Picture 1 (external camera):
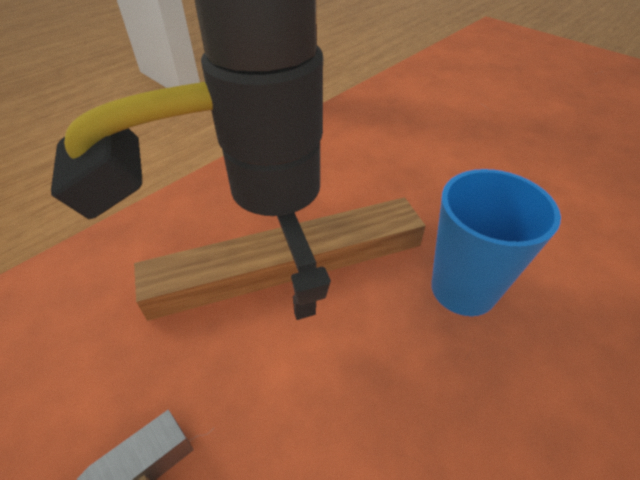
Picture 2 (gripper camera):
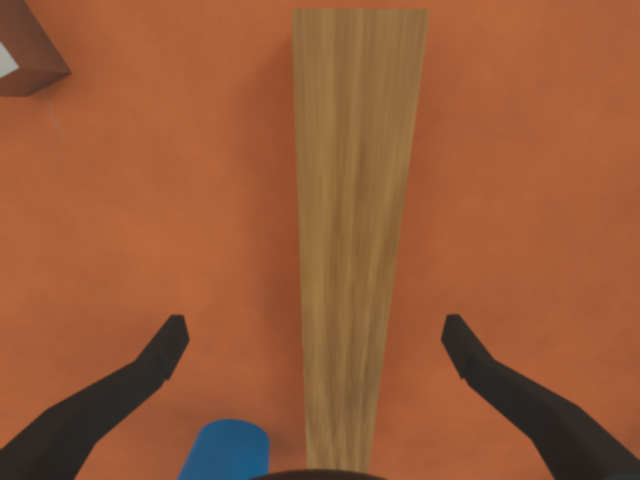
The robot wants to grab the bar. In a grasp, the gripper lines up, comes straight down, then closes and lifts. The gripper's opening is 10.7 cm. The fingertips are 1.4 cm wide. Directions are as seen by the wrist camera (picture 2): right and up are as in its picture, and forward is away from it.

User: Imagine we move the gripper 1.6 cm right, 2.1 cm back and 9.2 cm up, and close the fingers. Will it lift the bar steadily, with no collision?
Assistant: Yes.

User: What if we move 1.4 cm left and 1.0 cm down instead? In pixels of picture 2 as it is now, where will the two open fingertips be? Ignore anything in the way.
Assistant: (152, 352) and (408, 351)

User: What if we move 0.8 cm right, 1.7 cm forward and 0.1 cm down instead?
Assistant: (219, 318) and (444, 317)
